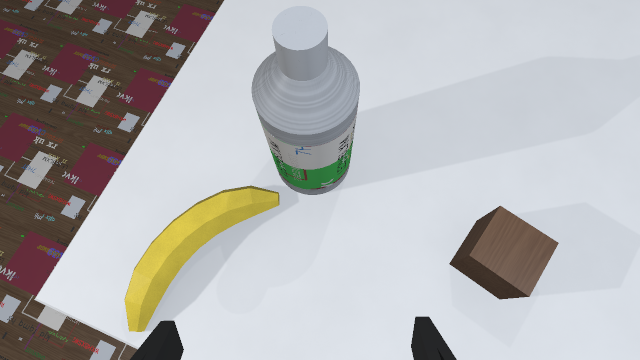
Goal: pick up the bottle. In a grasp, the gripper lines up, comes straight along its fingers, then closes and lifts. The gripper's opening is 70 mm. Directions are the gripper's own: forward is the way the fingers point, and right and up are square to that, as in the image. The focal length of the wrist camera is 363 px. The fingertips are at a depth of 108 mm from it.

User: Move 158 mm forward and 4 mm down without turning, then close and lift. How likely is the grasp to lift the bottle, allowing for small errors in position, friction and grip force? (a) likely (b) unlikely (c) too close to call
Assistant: c

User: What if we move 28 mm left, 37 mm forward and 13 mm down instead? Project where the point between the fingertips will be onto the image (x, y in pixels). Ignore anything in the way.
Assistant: [234, 276]

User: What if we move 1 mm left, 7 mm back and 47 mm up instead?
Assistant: [274, 220]

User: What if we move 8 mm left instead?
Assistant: [269, 334]
